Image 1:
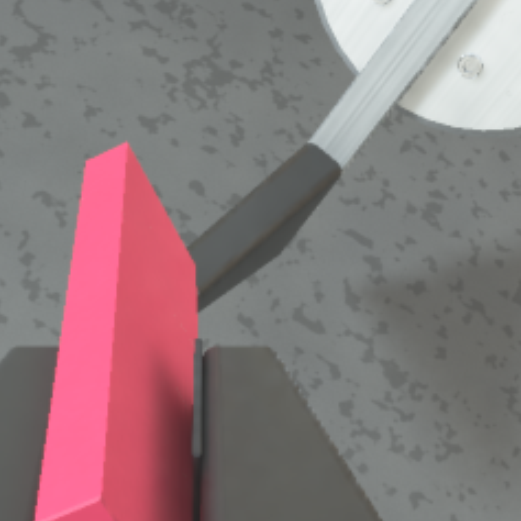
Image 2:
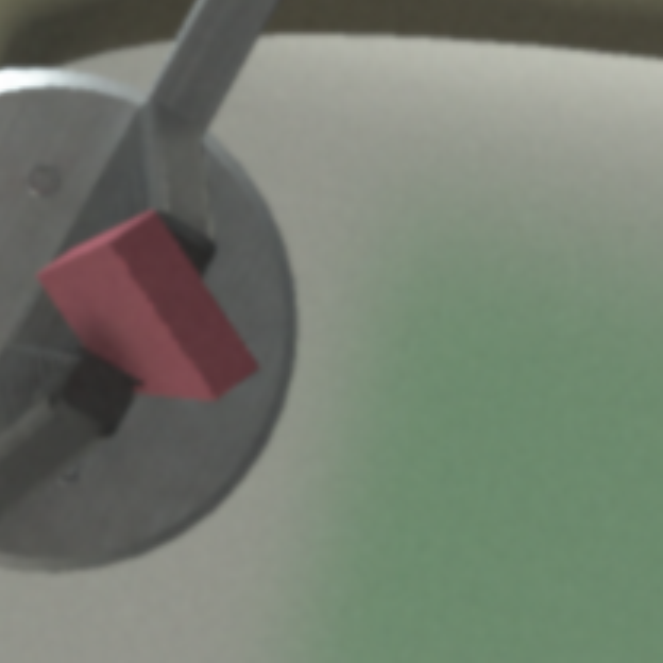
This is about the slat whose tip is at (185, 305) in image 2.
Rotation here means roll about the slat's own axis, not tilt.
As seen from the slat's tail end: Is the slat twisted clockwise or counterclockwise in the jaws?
Counterclockwise
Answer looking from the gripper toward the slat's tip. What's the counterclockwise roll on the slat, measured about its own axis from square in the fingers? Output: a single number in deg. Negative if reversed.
26
